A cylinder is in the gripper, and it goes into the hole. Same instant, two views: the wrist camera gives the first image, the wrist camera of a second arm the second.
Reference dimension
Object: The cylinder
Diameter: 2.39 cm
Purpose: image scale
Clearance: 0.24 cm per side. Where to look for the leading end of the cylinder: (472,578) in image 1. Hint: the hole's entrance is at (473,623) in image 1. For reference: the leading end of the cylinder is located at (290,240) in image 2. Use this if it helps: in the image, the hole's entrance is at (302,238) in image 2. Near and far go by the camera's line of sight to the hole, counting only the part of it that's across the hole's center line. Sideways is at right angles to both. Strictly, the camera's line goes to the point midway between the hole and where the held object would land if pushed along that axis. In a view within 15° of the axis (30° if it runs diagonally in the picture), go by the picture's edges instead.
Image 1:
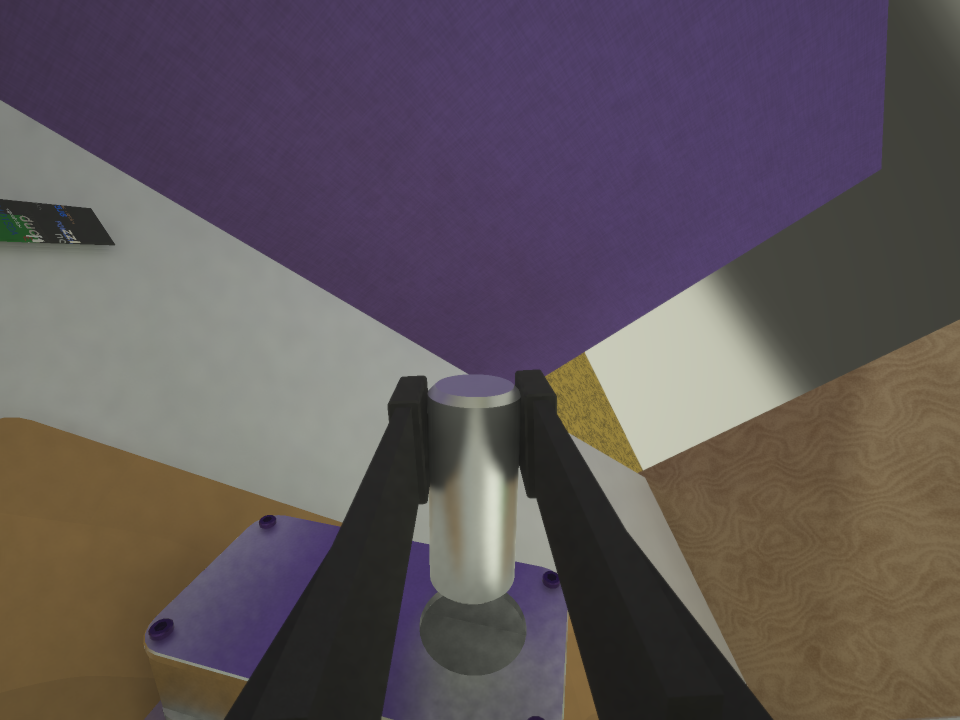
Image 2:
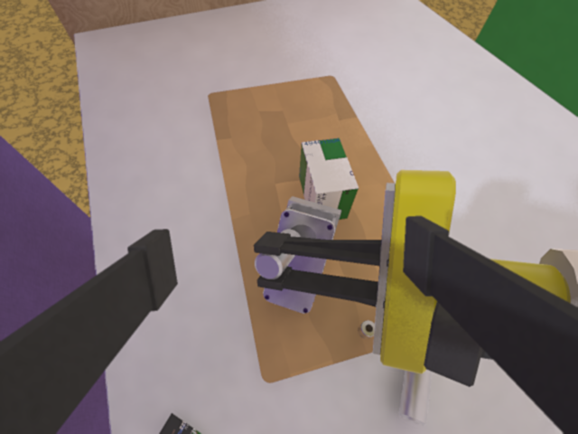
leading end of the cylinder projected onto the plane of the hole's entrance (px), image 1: (471,593)
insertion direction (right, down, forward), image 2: [0.23, -0.28, 0.93]
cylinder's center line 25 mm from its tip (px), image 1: (473,499)
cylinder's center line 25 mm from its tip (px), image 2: (281,250)
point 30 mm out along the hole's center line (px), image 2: (295,250)
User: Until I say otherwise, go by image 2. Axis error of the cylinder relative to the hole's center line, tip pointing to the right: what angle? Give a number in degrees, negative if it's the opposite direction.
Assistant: 4.7
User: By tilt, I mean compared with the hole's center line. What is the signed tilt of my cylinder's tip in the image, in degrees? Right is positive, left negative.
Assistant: 4.7°
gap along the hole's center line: 5.8 mm
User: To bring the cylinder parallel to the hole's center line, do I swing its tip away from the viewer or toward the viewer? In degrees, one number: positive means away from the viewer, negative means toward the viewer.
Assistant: 3.9
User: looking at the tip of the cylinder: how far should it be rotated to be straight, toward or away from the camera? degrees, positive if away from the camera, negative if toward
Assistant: +3.9°
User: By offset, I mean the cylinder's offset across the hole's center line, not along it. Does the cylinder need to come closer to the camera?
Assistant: Yes.
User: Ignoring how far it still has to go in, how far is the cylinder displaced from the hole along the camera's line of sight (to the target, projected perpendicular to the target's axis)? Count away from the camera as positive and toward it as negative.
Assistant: +4.9 mm
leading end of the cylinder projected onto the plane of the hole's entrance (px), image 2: (292,238)
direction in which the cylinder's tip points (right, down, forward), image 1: [-0.01, 0.97, 0.25]
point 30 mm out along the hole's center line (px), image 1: (477,532)
